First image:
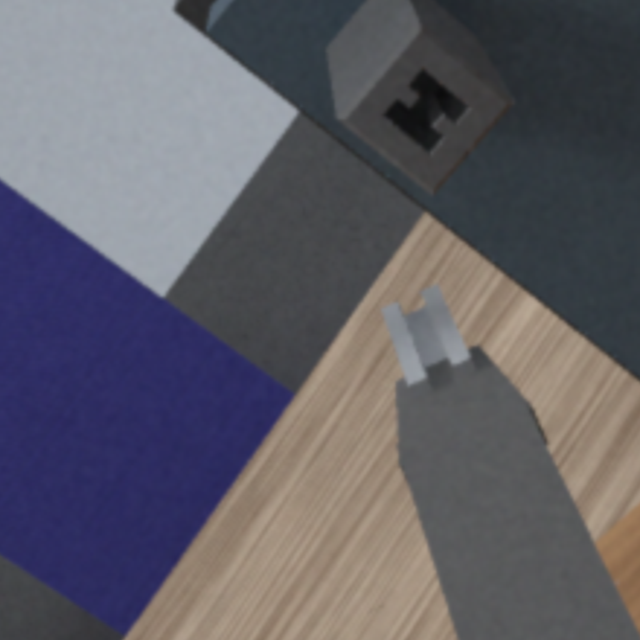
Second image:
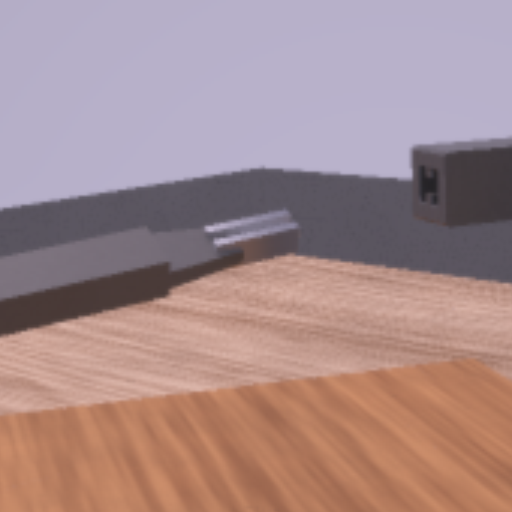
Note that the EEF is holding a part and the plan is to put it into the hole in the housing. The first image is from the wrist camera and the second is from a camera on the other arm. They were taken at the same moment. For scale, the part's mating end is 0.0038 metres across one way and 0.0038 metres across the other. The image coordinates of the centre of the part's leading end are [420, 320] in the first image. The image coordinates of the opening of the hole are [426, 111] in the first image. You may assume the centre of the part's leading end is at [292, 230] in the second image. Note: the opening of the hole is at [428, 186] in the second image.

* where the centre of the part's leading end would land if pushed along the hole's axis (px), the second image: [395, 219]
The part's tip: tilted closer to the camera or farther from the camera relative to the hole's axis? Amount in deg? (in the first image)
5 degrees closer
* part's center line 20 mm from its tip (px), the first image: [487, 486]
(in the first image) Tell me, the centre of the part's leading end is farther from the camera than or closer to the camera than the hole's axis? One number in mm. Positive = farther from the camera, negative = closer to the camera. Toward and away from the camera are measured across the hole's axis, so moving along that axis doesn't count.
8.8
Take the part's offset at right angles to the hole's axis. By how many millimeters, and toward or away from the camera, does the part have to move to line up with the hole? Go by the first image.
8.8 mm toward the camera.
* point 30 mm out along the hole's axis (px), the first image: [481, 255]
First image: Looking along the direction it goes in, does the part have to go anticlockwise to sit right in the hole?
Yes
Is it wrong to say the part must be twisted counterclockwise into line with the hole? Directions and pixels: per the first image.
No
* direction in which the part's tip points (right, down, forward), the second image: [0.87, -0.25, 0.43]
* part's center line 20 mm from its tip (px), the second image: [130, 267]
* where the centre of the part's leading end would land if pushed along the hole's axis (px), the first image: [402, 247]
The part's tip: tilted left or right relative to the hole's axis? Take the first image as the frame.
left
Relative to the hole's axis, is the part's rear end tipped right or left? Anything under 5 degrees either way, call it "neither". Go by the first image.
neither
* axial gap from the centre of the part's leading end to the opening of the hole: 13.8 mm
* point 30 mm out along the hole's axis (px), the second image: [183, 210]
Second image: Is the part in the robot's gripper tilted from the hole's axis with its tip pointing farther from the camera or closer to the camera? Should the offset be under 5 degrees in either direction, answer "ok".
ok
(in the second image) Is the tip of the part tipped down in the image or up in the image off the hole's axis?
up
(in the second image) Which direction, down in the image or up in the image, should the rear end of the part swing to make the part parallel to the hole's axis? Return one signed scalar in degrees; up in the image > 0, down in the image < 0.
6
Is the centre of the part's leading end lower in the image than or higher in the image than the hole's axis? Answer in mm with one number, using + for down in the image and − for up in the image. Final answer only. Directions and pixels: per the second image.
3.5
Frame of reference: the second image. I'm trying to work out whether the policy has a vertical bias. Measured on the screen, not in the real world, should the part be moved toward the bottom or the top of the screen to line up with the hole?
Top
